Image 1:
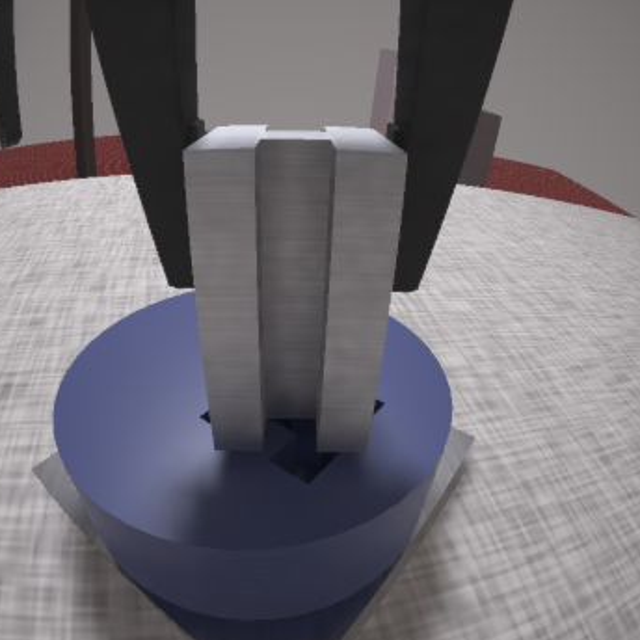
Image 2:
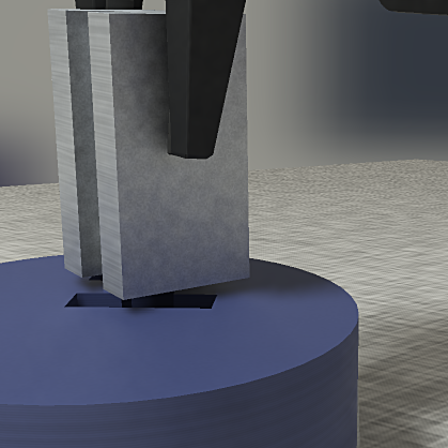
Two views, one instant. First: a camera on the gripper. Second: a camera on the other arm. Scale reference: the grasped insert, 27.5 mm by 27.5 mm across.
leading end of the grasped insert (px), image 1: x=291, y=402
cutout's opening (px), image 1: x=294, y=410
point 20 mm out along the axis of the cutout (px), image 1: x=296, y=328
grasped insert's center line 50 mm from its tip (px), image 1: x=295, y=144
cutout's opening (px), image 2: x=151, y=287
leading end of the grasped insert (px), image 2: x=156, y=272
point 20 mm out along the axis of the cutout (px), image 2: x=147, y=191
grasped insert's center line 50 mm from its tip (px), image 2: x=145, y=19
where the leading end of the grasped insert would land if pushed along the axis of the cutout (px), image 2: x=156, y=287
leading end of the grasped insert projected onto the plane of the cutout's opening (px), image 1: x=290, y=413
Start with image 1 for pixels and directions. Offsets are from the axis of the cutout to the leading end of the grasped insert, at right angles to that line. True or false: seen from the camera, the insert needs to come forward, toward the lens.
False
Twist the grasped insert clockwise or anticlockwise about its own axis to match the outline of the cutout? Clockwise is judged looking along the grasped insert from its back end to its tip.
clockwise
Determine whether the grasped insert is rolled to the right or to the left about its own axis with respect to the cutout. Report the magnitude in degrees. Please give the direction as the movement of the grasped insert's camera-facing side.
right, 37°
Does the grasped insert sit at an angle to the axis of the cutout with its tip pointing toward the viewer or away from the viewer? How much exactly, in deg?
0°
